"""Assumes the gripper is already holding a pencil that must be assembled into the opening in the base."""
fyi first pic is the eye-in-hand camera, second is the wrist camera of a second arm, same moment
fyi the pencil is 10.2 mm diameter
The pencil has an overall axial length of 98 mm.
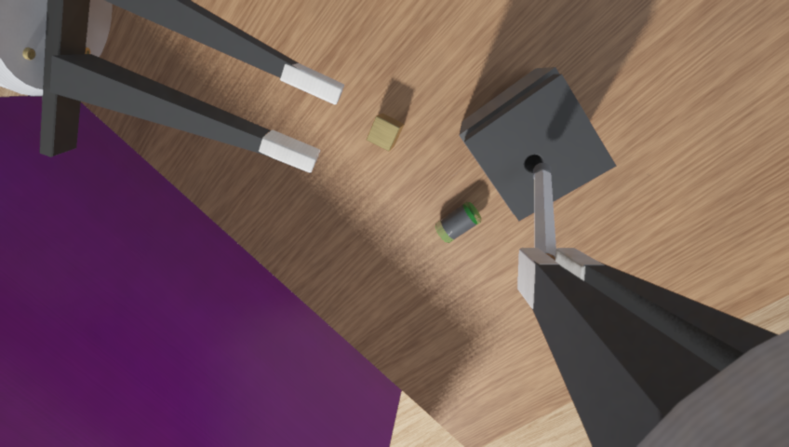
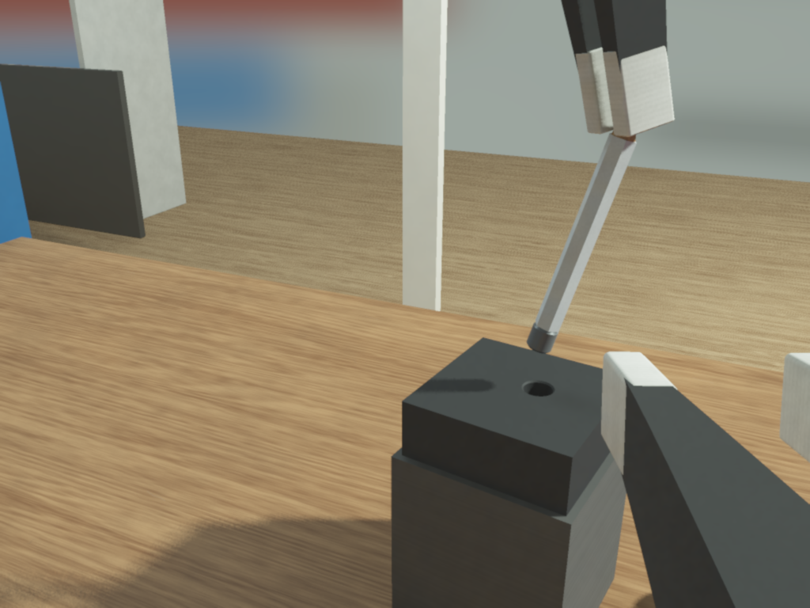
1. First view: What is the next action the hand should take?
Swing the pencil's back end 6 degrees to the right and 15 degrees toward the top of the picture, pivoting on its leading end. Shift the pencil 2.5 mm to the left. Then push it straight in.
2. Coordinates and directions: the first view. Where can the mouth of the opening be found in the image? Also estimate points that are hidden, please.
(533,163)
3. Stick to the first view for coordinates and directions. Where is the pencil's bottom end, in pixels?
(542,169)
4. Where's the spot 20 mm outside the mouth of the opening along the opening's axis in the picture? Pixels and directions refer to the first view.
(538,170)
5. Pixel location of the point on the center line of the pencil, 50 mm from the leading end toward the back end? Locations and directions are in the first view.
(544,215)
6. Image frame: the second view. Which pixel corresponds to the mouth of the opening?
(538,388)
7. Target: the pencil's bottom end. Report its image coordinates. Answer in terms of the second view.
(537,348)
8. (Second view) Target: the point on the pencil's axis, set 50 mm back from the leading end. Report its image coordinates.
(585,230)
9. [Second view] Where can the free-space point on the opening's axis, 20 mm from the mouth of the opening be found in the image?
(541,342)
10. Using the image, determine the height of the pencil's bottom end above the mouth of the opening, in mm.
16.5 mm
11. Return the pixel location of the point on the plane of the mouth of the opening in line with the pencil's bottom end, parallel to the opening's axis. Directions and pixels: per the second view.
(534,385)
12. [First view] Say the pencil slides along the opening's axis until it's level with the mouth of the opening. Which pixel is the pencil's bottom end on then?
(537,163)
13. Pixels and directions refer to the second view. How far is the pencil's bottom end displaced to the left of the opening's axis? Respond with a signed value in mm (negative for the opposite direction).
+1.4
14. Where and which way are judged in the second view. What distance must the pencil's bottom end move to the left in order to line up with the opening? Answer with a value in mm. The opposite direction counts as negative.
-1.4
